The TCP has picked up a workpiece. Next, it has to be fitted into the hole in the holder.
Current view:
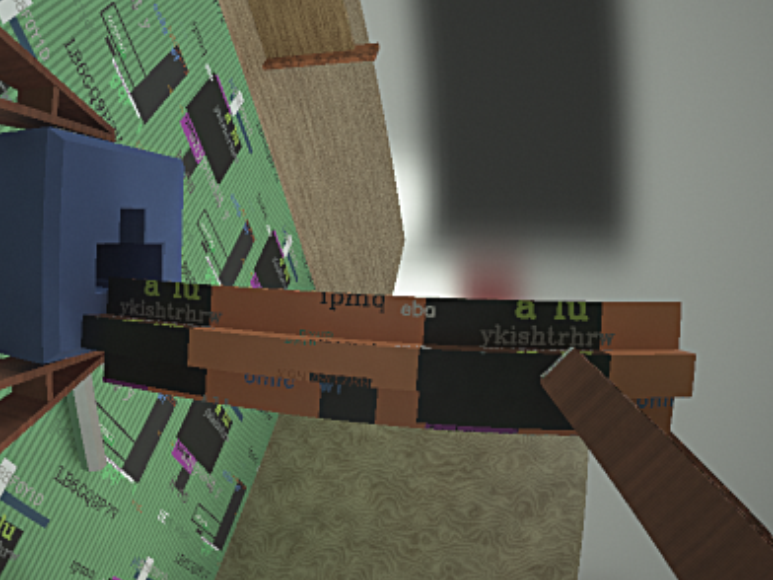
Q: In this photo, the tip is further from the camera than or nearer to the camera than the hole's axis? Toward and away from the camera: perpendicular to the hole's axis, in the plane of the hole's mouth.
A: nearer
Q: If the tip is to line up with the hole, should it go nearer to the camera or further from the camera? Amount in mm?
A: further, 4.2 mm
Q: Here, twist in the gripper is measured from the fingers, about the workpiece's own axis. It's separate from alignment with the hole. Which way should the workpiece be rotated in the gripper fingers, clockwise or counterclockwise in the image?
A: Counterclockwise
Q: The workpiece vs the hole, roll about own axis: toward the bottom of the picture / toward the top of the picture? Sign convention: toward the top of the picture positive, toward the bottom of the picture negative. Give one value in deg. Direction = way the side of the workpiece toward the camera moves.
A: 6
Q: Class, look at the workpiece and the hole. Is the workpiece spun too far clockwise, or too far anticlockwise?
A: clockwise
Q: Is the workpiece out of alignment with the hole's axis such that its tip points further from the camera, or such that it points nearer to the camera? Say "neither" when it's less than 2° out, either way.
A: neither
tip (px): (114, 329)
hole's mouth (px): (132, 265)
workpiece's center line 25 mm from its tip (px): (243, 345)
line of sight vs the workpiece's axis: 54°
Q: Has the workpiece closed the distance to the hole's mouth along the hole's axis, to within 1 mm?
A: yes
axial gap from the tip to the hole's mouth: 0.3 mm
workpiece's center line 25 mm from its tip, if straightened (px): (242, 346)
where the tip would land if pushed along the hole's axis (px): (113, 329)
